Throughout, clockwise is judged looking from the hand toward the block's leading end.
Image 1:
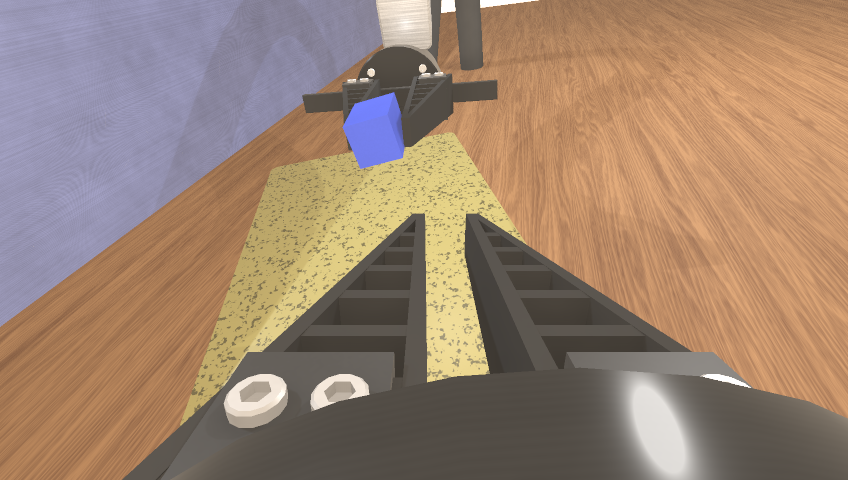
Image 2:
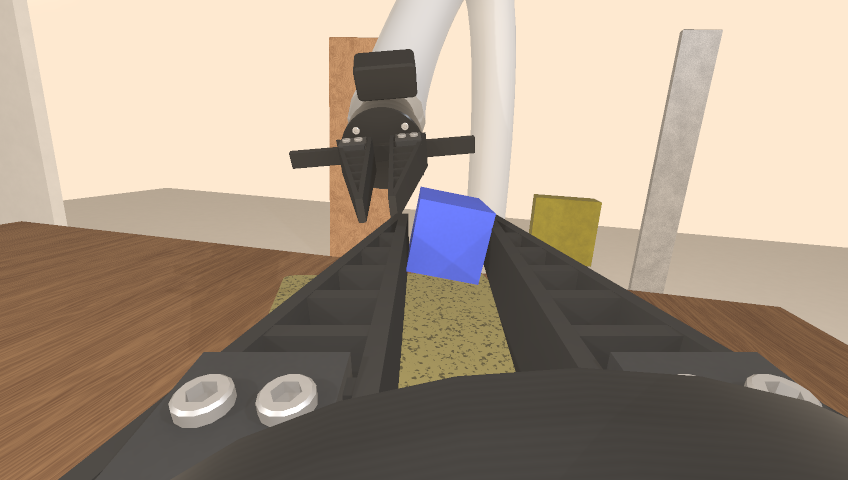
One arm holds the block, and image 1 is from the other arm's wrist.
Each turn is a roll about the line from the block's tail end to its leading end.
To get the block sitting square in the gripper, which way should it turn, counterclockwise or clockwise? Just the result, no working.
Counterclockwise
